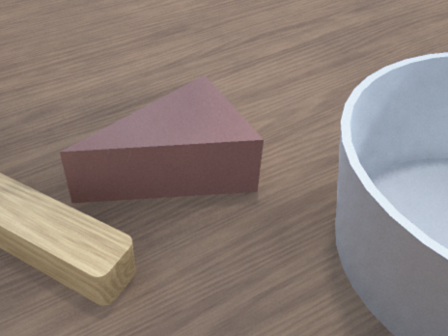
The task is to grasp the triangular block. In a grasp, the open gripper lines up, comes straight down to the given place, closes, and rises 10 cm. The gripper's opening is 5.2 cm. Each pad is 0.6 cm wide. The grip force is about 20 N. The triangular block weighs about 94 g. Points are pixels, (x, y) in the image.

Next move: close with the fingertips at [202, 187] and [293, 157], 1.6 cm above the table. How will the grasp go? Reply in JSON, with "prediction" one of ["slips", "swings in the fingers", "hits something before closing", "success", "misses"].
{"prediction": "slips"}
